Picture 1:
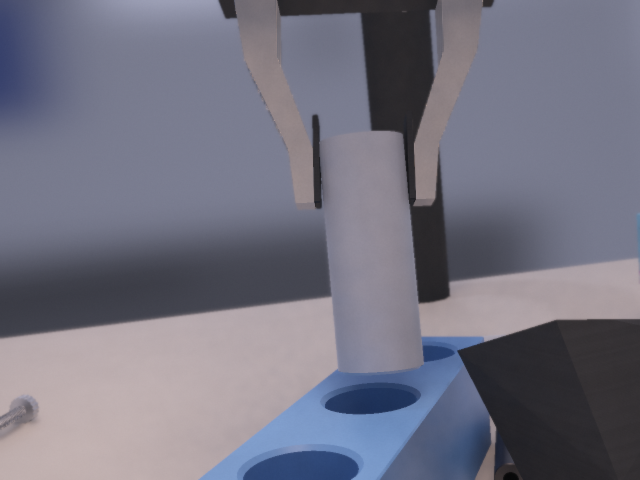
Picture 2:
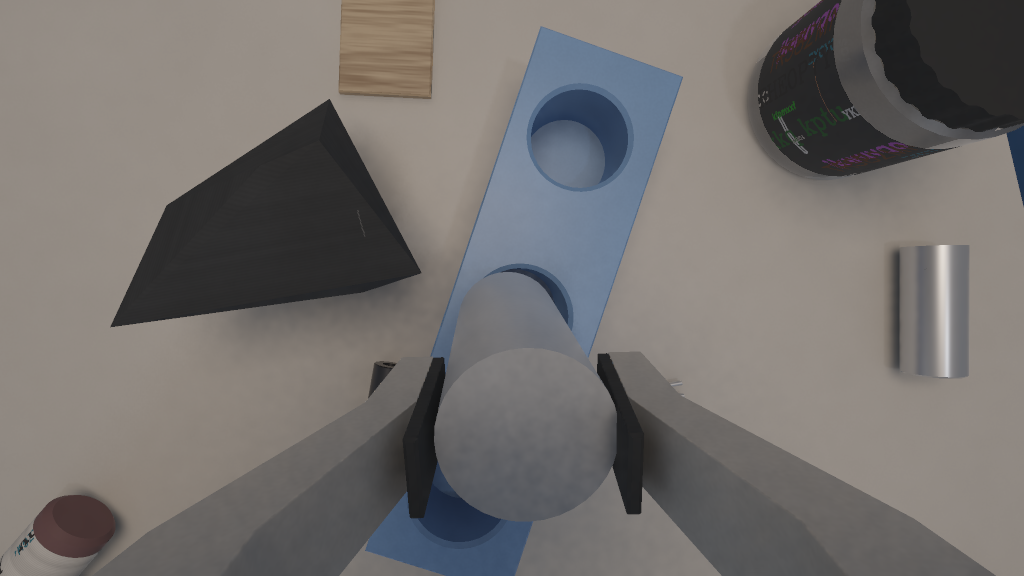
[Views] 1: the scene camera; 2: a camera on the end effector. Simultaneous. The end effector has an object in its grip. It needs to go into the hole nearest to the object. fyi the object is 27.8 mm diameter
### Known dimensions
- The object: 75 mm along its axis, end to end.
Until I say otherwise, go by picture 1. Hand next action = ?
Swing the object's tail end 9 deg to the near side, pivoting on its leading end. Shift the object 4.3 mm left. Then push it straight in.
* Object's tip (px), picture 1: (381, 369)
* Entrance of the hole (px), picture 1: (370, 397)
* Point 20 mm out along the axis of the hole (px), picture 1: (365, 337)
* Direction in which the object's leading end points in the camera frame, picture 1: [0.09, 1.00, -0.04]
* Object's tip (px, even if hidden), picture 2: (507, 319)
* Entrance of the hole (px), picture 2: (520, 317)
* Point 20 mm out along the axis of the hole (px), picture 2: (524, 323)
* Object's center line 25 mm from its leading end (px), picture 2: (511, 343)
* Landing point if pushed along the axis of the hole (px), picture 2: (506, 316)
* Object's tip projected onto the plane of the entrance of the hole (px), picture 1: (383, 396)
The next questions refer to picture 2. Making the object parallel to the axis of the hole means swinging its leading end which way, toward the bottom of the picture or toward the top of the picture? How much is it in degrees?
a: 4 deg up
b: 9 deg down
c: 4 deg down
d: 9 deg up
b
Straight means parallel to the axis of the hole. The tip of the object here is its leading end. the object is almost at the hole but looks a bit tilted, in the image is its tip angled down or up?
its tip is angled up.
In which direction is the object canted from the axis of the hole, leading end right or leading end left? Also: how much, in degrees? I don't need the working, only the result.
0 deg
